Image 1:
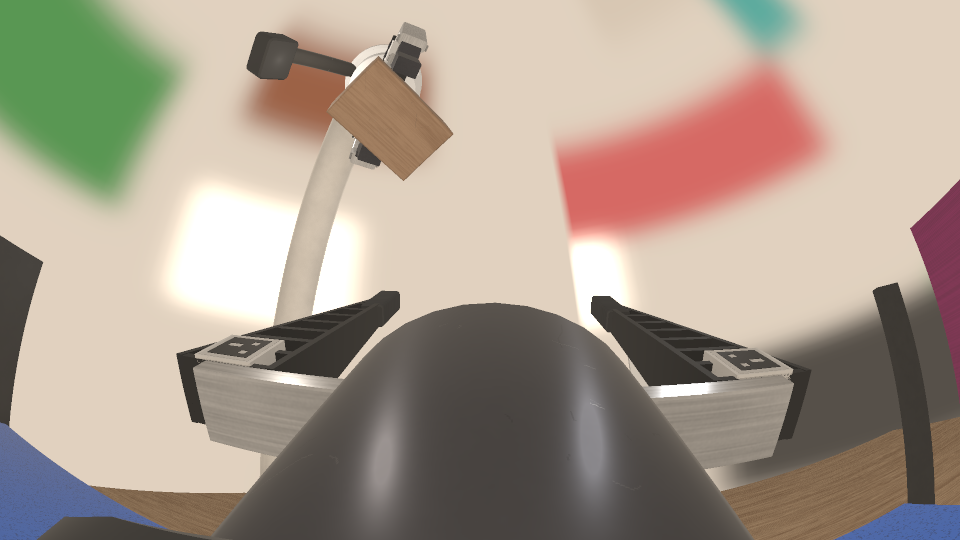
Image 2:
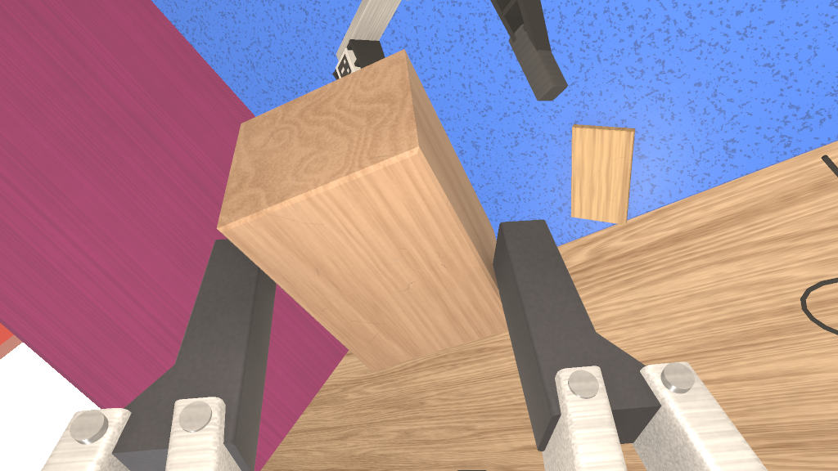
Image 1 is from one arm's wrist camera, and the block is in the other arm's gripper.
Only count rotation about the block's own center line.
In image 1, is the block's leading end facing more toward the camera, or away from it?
toward
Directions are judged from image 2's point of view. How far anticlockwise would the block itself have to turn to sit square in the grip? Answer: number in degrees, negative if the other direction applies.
-23.8
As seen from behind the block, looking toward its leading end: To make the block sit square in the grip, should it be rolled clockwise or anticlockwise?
clockwise
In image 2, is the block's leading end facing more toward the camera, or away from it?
away
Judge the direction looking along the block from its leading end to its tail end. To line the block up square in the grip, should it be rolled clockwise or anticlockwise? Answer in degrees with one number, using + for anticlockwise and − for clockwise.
23.8
